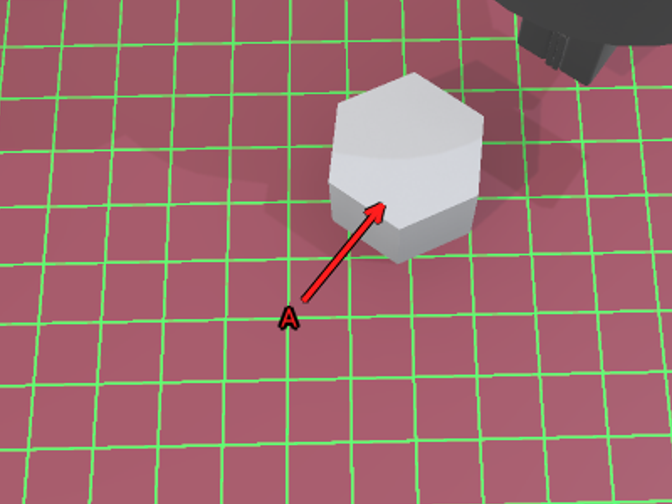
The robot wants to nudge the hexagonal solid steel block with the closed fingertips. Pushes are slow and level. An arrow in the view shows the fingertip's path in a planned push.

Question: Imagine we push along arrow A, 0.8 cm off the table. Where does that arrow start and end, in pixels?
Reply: From (304, 299) to (381, 206)

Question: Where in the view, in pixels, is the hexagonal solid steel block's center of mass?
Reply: (405, 169)

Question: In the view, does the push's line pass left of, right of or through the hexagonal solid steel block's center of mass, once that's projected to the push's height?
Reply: Through it

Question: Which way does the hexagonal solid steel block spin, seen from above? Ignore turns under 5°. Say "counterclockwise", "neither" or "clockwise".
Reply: neither
